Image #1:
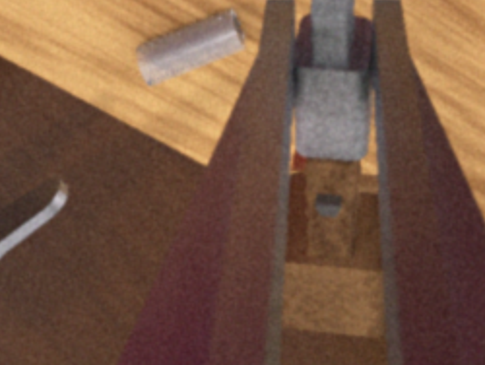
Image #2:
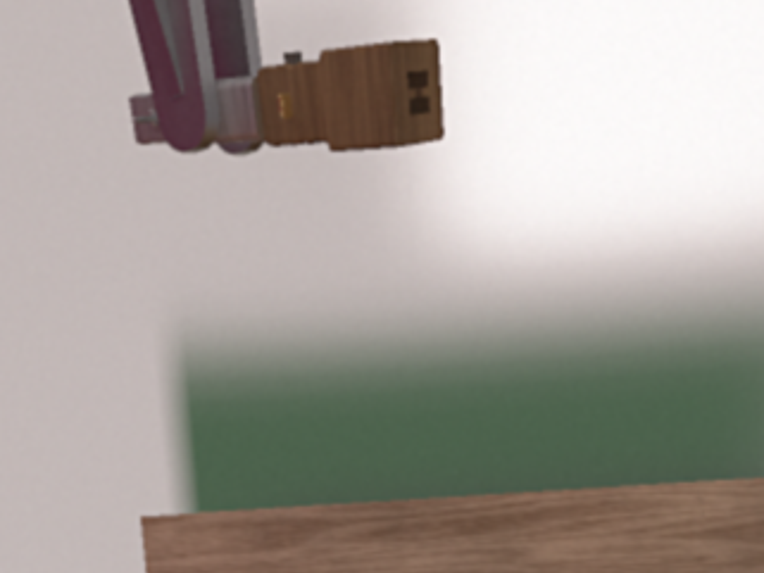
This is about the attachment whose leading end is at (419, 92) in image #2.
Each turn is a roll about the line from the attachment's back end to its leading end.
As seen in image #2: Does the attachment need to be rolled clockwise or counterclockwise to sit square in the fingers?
Clockwise

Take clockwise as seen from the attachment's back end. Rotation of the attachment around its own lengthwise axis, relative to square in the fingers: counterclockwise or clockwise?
Clockwise
